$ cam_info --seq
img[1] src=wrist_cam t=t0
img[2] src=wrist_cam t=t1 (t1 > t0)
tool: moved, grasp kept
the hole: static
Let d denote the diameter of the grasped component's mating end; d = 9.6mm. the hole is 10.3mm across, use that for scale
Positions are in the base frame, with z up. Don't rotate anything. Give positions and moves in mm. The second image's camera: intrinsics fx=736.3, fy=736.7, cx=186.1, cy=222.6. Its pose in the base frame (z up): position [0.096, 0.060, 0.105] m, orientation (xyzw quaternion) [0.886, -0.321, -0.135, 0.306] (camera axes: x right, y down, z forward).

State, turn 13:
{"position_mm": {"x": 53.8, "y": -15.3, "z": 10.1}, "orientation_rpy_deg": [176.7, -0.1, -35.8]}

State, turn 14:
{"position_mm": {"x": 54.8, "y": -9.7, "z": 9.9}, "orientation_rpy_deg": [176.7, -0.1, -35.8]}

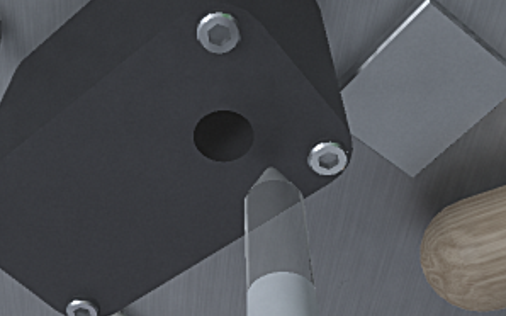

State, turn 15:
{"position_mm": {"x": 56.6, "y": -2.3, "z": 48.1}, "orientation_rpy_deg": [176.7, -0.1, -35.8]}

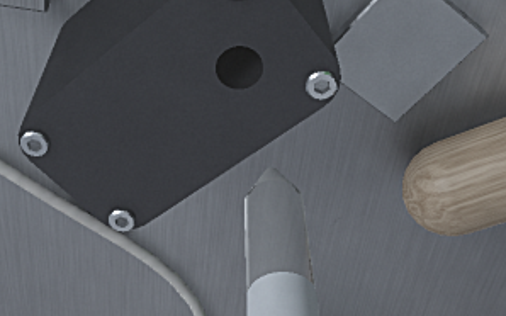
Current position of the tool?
{"x": 56.6, "y": -2.3, "z": 48.1}
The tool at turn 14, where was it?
{"x": 54.8, "y": -9.7, "z": 9.9}
